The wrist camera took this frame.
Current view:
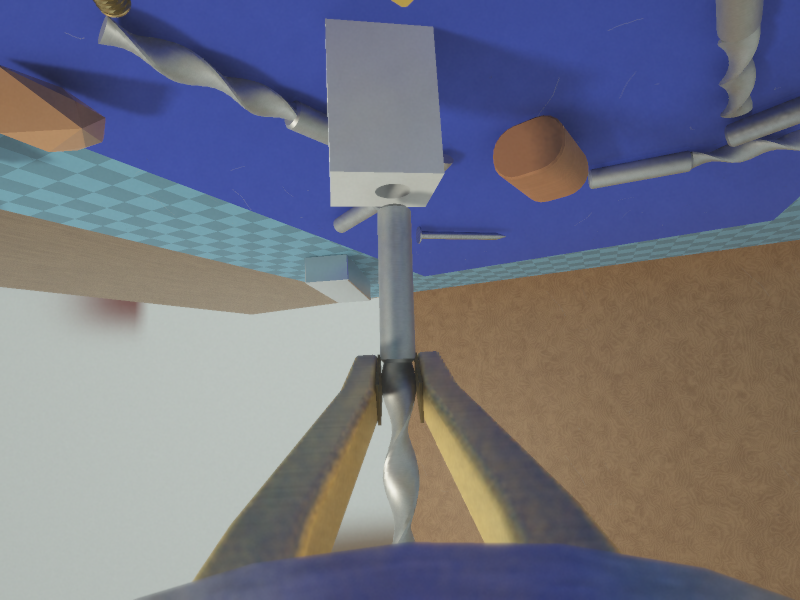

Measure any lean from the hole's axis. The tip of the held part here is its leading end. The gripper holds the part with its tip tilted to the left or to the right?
The tip is tilted to the right.
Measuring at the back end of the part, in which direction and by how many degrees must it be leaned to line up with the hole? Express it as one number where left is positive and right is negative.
-2°
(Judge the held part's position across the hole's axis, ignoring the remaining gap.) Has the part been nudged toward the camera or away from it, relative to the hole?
Away from it
